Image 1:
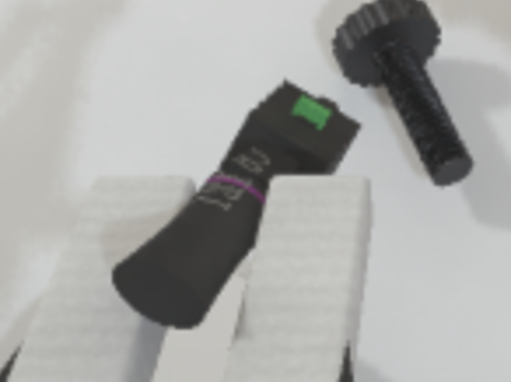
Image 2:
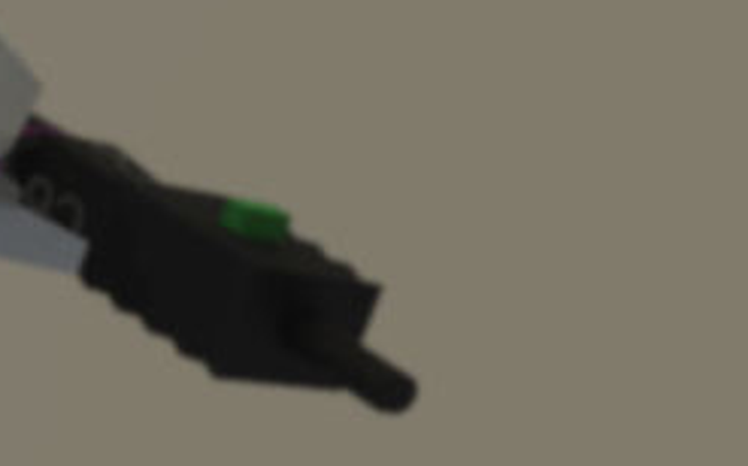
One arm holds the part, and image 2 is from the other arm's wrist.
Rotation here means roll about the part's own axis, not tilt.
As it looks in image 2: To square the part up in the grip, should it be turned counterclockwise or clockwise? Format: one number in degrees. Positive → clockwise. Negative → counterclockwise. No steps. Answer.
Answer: 30
